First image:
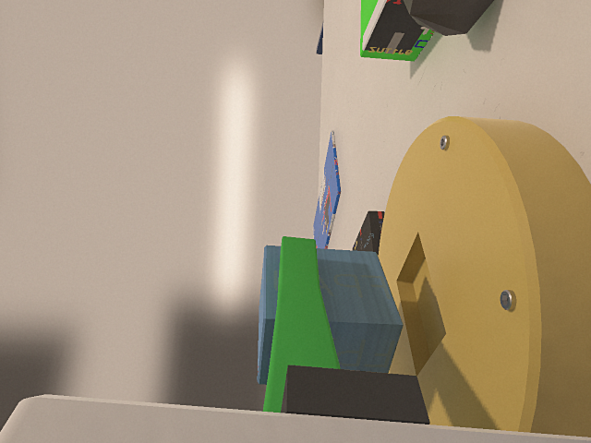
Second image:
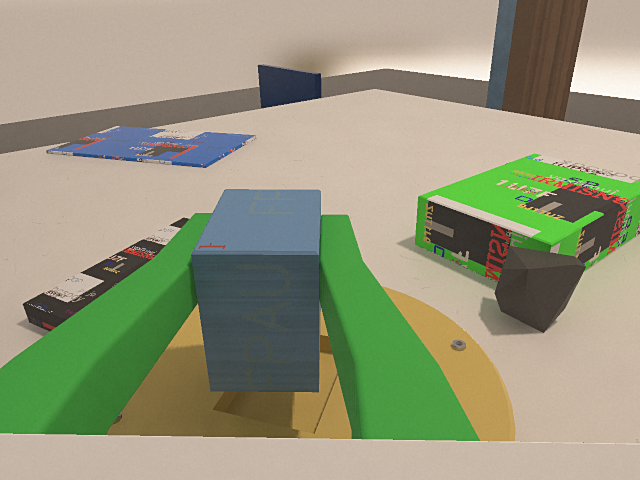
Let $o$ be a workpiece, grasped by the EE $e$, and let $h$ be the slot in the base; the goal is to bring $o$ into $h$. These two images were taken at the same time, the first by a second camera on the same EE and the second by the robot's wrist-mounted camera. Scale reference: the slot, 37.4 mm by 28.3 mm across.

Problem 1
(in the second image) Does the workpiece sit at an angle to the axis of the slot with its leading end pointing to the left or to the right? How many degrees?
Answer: left, 1°

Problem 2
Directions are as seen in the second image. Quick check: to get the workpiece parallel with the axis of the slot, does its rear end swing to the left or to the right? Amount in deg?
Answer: left, 1°

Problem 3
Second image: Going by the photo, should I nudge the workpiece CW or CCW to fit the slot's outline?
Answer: Nudge it 17° CW.

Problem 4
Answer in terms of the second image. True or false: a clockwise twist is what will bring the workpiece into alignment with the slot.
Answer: True

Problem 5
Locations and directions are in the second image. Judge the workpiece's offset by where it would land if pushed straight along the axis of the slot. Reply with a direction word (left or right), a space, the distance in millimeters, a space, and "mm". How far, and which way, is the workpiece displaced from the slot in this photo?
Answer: left 3.7 mm

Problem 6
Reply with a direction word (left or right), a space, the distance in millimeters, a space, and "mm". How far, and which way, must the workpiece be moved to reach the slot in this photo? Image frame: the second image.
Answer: right 3.7 mm

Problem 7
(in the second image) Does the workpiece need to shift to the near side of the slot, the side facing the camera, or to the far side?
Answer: far

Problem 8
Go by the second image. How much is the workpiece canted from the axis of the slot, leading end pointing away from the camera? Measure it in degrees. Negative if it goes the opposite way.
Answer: 1
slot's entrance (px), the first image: [417, 303]
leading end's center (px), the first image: [380, 316]
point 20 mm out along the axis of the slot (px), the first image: [356, 300]
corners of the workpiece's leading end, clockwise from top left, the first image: [377, 254], [403, 324], [384, 385], [364, 309]
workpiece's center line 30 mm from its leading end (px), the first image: [288, 311]
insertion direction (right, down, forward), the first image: [1.00, 0.05, 0.08]
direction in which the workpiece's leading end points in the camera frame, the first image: [0.99, 0.07, 0.10]
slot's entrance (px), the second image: [288, 372]
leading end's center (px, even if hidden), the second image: [272, 345]
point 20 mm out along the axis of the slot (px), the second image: [283, 314]
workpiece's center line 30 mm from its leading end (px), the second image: [266, 248]
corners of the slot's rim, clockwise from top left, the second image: [268, 325], [351, 340], [314, 433], [212, 409]
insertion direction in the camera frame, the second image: [0.03, 0.89, 0.45]
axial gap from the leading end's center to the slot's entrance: 12.2 mm
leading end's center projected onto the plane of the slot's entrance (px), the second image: [275, 379]
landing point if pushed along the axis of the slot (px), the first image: [417, 317]

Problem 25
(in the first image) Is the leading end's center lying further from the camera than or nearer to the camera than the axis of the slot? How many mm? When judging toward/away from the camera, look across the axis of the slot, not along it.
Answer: nearer, 0.1 mm
